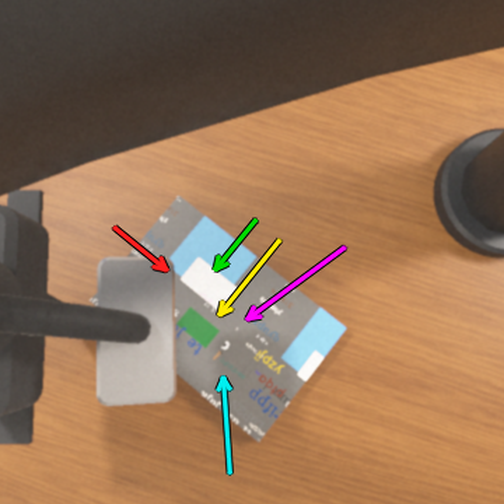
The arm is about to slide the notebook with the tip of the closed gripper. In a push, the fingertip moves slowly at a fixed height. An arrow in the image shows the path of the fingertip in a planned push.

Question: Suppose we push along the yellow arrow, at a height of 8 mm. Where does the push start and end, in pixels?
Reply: From (279, 240) to (219, 314)

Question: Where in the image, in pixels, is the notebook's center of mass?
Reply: (217, 314)

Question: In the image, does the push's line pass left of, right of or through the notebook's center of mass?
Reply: Through it

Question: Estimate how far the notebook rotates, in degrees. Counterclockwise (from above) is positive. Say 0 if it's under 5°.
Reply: 0
